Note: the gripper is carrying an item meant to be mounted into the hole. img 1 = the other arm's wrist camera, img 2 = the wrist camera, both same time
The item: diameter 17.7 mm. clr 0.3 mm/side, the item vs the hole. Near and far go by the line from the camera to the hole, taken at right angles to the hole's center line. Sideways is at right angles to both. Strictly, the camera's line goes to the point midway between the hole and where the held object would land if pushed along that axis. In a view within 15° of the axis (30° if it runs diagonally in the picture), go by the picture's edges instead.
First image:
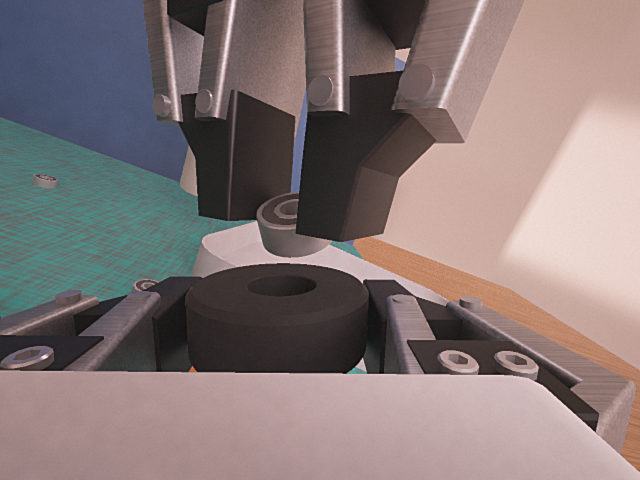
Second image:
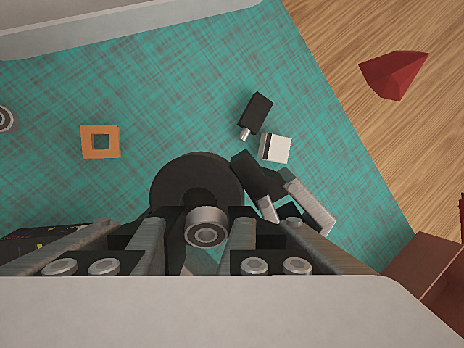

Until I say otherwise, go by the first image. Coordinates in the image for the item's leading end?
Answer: (298,235)

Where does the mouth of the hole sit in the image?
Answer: (281,284)

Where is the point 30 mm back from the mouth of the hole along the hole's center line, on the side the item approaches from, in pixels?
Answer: (281,168)

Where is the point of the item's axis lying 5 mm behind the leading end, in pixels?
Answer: (295,218)

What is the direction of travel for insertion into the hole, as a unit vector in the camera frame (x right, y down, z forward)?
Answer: [-0.02, 0.99, 0.16]

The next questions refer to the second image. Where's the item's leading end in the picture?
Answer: (206,220)

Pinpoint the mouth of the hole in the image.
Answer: (198,205)

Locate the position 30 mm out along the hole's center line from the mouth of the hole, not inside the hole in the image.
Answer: (181,235)

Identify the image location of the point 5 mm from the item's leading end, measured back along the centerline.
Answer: (206,230)

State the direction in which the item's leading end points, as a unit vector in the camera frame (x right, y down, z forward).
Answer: [-0.06, -0.60, 0.79]

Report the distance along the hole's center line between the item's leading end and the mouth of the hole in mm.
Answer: 13.8 mm

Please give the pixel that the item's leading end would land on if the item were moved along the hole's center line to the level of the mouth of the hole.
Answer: (211,208)

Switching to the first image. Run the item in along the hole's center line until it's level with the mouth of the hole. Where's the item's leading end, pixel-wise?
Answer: (298,289)

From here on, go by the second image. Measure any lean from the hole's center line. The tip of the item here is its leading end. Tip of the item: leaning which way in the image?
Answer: Left

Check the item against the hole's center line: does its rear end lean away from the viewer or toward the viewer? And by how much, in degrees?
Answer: 21 degrees away
